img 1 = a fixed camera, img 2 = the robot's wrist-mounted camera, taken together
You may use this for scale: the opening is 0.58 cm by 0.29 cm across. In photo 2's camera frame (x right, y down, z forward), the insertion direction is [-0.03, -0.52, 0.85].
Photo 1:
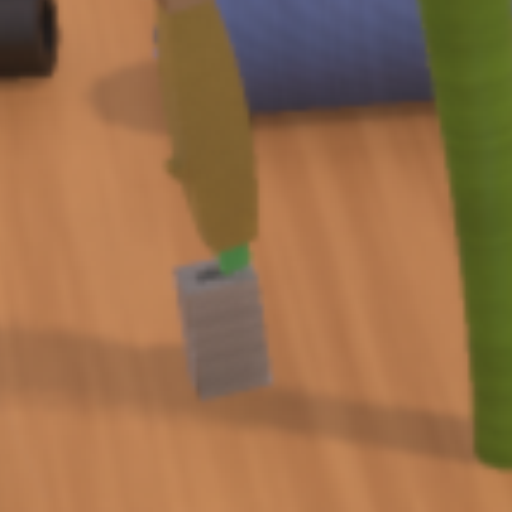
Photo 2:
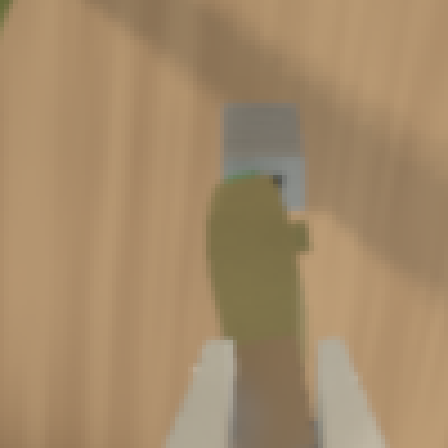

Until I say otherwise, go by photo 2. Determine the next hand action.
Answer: Swing the held piece's tail end 2.5° left and 2.2° away from the camera, pivoting on its tip. Turn it 9.1° clockwise, as seen from its tail end. Move the held piece 0.3 cm right and 0.2 cm away from the camera. Then guide it straight in.
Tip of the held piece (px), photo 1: (234, 268)
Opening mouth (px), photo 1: (215, 273)
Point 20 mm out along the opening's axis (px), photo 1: (198, 157)
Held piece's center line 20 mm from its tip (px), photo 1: (214, 156)
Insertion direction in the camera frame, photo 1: [0.15, 0.90, 0.40]
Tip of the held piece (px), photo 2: (243, 177)
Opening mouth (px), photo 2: (263, 185)
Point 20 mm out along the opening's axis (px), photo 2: (267, 257)
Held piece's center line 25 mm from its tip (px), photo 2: (254, 263)
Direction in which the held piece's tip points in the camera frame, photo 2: [-0.07, -0.48, 0.87]
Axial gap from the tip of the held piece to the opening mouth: 0.1 cm
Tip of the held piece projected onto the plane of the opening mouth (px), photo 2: (243, 174)
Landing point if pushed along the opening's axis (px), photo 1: (235, 274)
